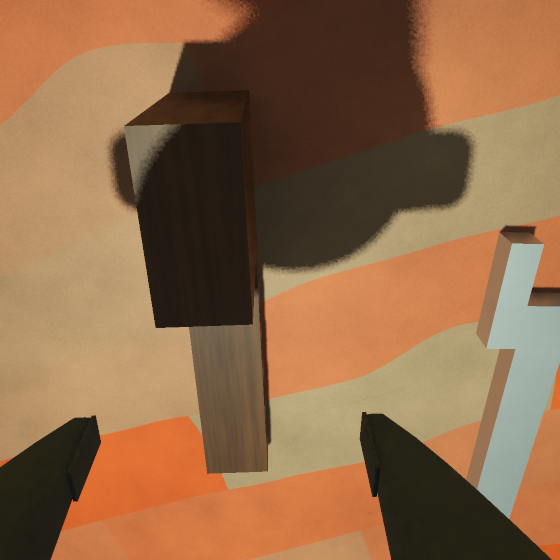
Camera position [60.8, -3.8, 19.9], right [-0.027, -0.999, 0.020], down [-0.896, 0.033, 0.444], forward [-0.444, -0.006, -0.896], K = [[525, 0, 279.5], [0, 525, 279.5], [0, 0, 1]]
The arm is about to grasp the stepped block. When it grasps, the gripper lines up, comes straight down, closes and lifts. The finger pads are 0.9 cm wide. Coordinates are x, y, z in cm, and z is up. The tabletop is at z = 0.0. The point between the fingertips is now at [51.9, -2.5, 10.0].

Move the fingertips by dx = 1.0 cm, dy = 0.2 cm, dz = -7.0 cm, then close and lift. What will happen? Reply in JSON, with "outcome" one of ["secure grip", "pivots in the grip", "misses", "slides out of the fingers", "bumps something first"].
{"outcome": "secure grip"}

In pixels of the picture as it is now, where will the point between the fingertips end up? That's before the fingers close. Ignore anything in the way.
[236, 267]
